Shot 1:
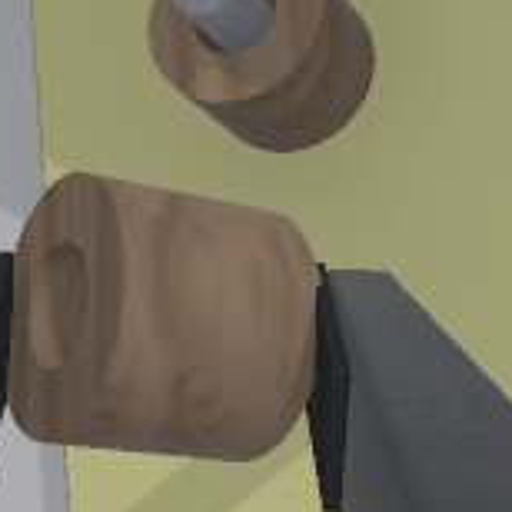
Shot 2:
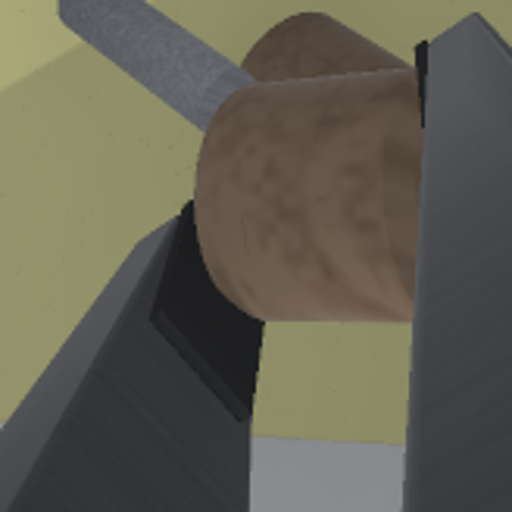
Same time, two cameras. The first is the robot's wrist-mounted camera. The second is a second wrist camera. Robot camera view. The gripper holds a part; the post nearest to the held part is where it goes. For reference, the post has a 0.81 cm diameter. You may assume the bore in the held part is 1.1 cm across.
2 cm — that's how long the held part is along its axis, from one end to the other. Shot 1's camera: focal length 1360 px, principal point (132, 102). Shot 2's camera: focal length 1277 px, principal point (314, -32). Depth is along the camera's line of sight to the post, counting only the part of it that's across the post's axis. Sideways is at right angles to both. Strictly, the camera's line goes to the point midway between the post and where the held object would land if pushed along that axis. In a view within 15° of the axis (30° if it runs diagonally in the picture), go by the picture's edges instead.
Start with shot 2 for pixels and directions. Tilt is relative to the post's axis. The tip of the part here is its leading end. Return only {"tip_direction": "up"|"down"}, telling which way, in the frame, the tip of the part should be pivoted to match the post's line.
{"tip_direction": "up"}
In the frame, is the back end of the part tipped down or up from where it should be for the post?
up
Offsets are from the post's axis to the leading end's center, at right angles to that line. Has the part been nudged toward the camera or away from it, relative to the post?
Toward it
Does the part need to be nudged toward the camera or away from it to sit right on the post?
Away from it
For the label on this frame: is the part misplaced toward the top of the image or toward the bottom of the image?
Bottom
